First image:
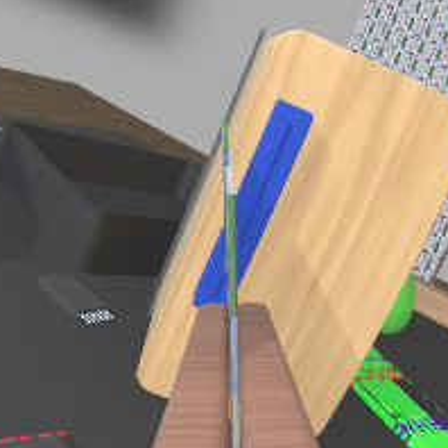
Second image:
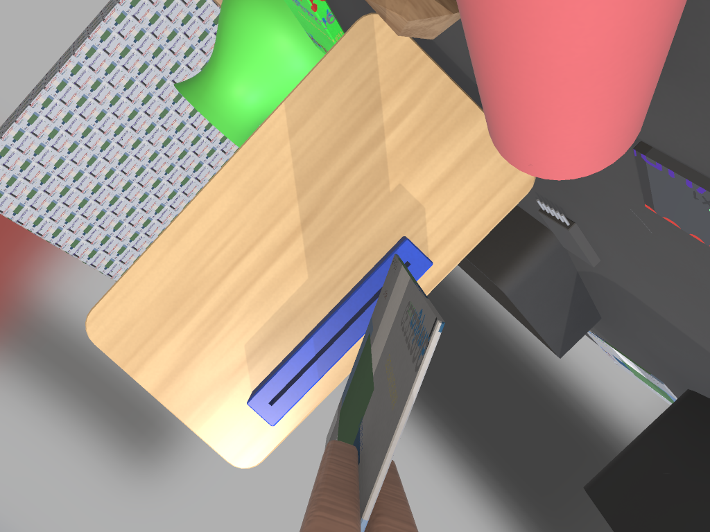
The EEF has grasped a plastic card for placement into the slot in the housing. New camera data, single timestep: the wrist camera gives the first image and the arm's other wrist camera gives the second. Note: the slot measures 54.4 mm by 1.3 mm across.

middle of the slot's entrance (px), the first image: (251, 215)

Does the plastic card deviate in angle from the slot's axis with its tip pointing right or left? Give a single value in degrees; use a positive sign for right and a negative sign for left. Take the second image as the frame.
+1
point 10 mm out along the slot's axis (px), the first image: (253, 226)

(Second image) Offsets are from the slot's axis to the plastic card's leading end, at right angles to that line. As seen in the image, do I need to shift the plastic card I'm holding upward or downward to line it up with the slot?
upward

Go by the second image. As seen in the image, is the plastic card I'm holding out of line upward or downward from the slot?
downward

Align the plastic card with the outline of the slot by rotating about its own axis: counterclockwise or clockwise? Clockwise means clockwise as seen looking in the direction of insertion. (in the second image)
clockwise

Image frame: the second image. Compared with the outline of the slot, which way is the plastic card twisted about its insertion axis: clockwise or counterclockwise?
It's twisted counterclockwise.
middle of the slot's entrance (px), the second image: (338, 334)
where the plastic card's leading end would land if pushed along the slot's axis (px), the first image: (225, 211)
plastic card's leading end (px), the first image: (225, 212)
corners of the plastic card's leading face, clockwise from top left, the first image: (221, 118), (225, 118), (229, 298), (226, 298)

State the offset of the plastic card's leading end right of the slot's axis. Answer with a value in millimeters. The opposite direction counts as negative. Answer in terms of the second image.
+6.2

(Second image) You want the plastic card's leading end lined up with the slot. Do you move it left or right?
left
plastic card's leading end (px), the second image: (361, 347)
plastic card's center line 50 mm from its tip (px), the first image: (229, 284)
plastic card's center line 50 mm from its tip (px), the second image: (362, 416)
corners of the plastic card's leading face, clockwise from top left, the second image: (393, 258), (396, 259), (331, 433), (328, 432)
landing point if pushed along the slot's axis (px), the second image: (361, 347)

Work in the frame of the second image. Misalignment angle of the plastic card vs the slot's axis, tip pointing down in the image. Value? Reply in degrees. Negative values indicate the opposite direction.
+1

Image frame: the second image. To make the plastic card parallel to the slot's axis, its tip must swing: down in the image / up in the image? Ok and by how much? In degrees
up, 1°
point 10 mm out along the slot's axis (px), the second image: (337, 344)
